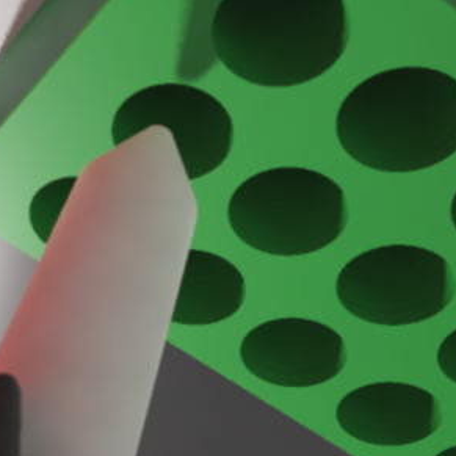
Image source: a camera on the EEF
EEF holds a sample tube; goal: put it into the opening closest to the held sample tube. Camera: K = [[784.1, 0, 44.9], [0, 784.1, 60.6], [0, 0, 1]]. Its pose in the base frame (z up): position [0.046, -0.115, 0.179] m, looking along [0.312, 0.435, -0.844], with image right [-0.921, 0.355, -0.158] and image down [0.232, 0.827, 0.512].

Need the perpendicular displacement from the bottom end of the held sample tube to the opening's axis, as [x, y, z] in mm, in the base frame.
[-0.9, 4.6, 0.0]
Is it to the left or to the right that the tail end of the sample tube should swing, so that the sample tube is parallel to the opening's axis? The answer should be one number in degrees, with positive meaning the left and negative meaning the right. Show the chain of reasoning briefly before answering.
Tip at [158, 136]
50 mm back along its center line: [74, 369]
If it were straight, that would be at [144, 378]
The difference has a component of 71.0 px to the left
At about 8.09 px/mm, that's 71.0 / 8.09 = 8.8 mm
Its tail end leans asin(8.8 / 50) = 10° that way, so its tip points to the right
Answer: -10
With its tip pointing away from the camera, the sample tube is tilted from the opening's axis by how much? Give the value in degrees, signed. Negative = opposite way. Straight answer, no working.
-1
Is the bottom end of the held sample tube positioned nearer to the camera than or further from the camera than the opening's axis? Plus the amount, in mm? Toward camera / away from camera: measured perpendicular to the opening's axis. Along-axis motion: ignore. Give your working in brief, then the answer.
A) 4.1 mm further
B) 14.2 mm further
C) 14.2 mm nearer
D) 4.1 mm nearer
Tip at [158, 136], opening at [171, 134]
Gap along the axis ≈ 6.6 mm
Pushed straight in, it lands at [160, 115]
Its miss has a component of 18.1 px nearer to the camera
Scale that way ≈ 4.42 px/mm
Offset = 18.1 / 4.42 = 4.1 mm
Answer: D
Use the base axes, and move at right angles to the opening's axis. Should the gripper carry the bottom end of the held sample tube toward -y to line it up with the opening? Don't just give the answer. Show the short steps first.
Move to the right ≈ 2.3 mm, along [-0.95, 0.32, 0.00]
Move further from the camera ≈ 4.1 mm, along [0.32, 0.95, 0.00]
y: 2.3 × 0.32 + 4.1 × 0.95 = 4.6 mm
Answer: No
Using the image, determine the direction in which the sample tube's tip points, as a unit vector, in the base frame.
[-0.17, 0.04, -0.98]
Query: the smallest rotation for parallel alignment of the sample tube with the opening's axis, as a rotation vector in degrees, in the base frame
[-2, -10, 0]
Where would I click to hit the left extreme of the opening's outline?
[111, 130]
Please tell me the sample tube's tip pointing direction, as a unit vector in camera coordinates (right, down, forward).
[0.33, -0.51, 0.80]
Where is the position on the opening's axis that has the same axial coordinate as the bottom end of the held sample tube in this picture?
[171, 155]
